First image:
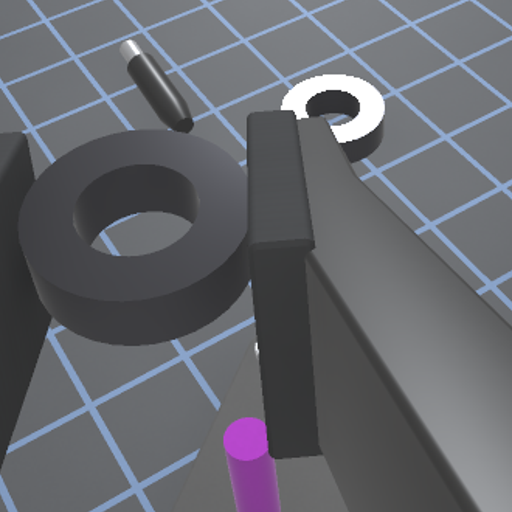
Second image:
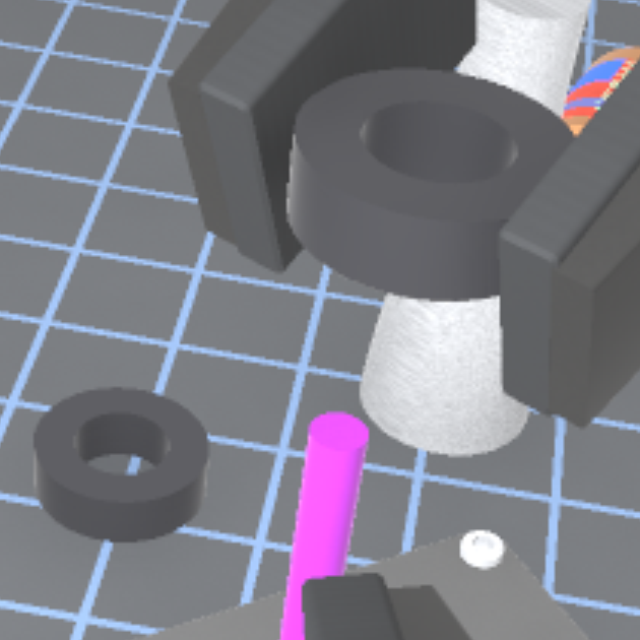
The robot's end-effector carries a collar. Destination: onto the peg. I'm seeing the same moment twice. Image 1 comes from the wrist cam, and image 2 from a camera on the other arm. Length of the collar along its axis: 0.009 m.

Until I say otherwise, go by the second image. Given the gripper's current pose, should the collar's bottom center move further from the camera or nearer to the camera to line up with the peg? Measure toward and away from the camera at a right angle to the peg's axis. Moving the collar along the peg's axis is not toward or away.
Further
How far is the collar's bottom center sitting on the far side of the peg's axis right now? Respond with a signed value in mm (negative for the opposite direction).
-10
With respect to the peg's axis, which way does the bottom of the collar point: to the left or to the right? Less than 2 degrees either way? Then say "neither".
neither
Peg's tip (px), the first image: (247, 438)
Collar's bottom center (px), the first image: (146, 255)
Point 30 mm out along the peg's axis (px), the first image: (227, 316)
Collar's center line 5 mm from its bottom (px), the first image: (140, 228)
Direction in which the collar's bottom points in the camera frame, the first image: [0.03, 0.69, 0.72]
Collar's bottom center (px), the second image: (425, 221)
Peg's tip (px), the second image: (339, 431)
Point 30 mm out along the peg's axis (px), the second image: (374, 211)
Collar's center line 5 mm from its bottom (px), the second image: (433, 176)
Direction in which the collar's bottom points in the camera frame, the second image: [-0.08, 0.66, 0.75]
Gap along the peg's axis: 36 mm
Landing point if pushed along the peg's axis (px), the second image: (374, 493)
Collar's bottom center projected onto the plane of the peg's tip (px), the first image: (183, 408)
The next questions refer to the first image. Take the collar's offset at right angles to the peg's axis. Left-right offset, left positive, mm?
8 mm
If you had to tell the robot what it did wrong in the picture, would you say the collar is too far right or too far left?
I'd say it's too far left.
